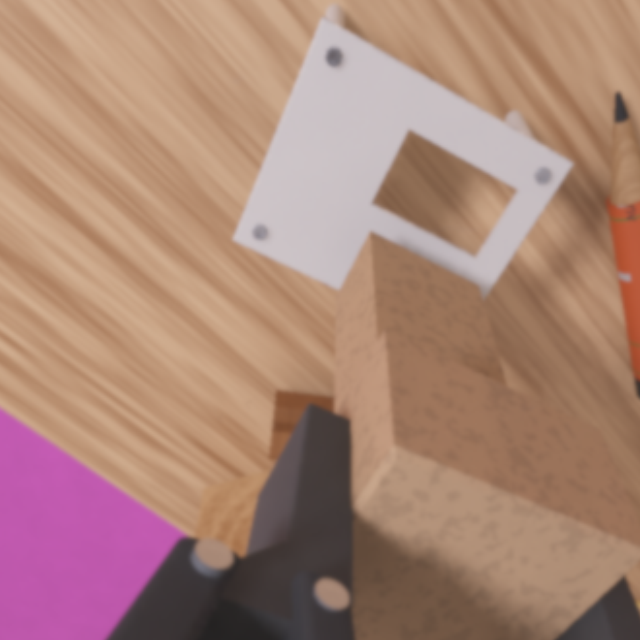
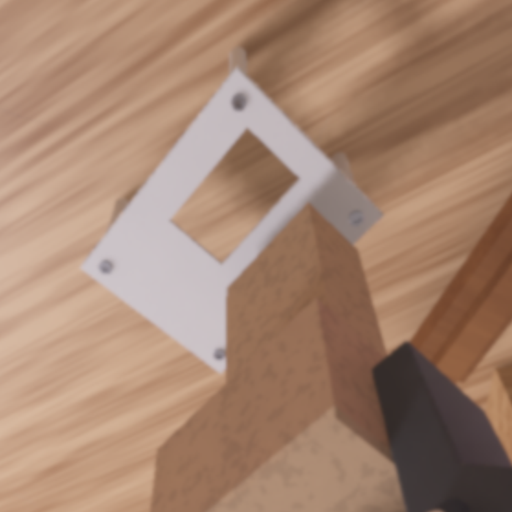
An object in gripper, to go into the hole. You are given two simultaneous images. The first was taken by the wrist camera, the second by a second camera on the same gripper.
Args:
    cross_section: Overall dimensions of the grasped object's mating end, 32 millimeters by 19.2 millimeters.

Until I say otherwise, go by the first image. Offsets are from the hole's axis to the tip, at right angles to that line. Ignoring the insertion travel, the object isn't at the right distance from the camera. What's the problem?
It's too far from the camera.
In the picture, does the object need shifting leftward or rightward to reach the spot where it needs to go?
It needs shifting rightward.
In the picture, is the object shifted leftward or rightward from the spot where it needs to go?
It's shifted leftward.
